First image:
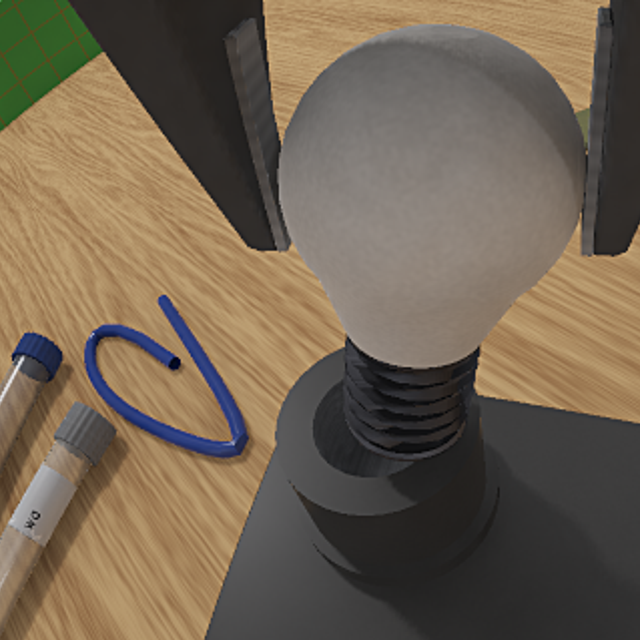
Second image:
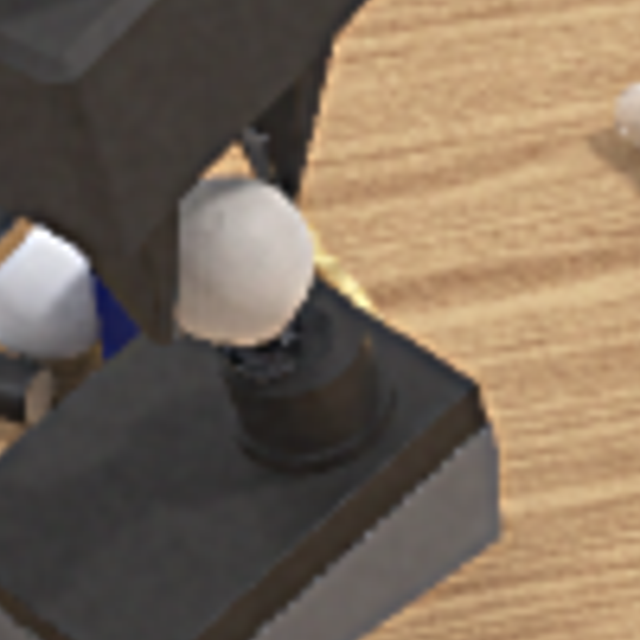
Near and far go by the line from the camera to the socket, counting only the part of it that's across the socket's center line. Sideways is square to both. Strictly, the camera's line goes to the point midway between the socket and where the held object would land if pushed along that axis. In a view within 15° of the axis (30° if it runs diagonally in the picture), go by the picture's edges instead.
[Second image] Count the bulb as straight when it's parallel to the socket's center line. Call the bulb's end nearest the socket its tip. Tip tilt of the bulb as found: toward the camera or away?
As found, the tip is tilted 15° away from the camera.

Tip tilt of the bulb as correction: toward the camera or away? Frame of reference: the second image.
As correction, the tip should be tilted 15° toward the camera.

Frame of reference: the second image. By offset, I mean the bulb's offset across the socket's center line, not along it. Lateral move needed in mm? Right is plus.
4.7 mm

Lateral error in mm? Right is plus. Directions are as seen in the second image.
-4.7 mm

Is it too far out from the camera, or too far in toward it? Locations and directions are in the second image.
Too far in toward the camera, 2.0 mm.
